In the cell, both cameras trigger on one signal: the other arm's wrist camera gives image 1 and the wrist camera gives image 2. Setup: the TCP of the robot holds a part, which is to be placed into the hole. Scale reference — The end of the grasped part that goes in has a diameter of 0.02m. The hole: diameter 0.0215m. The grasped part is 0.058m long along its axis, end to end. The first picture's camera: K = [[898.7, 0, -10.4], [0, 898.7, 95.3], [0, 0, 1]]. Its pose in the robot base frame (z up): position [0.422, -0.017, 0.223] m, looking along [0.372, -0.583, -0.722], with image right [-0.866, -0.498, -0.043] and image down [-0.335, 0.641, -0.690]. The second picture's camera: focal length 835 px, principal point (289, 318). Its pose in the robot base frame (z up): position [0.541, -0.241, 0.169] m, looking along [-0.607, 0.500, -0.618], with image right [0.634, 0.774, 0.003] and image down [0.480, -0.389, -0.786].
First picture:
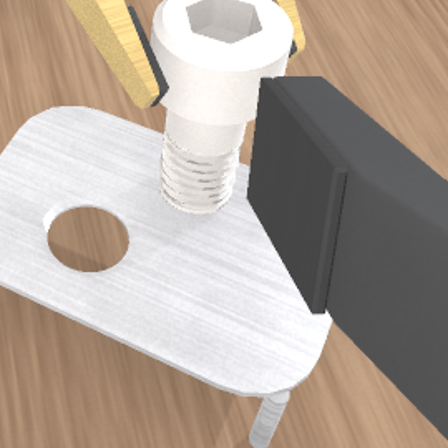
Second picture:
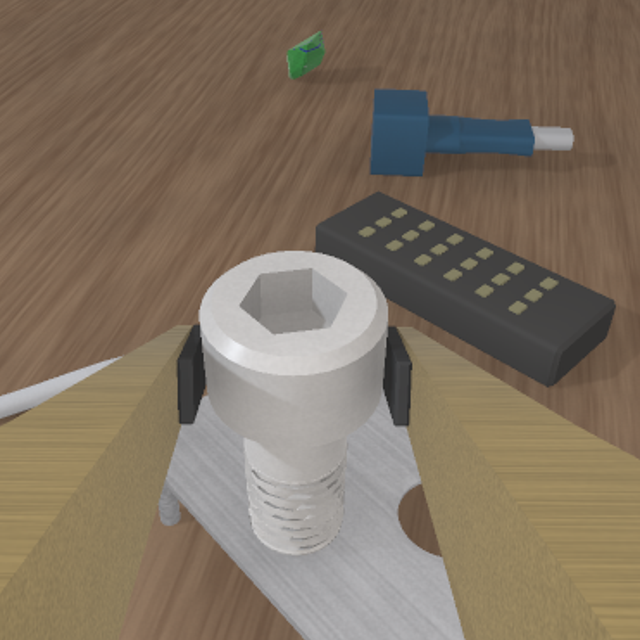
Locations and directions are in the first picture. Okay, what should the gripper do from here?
Tilt the part's top 3 deg nearer to the camera, pivoting on its tip. Shift the part 26 mm to the left and 20 mm nearer to the camera. Then push it straight in.
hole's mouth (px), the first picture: (88, 234)
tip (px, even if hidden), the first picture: (194, 187)
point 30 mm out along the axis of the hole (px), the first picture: (92, 161)
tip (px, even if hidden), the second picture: (296, 517)
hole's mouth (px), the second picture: (449, 512)
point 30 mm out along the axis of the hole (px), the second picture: (468, 410)
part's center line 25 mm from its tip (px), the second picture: (295, 436)
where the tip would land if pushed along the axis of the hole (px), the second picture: (296, 521)
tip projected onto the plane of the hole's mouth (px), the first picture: (193, 190)

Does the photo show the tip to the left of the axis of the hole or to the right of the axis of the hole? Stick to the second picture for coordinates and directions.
left

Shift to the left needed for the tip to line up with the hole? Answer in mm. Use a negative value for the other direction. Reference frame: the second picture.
-32
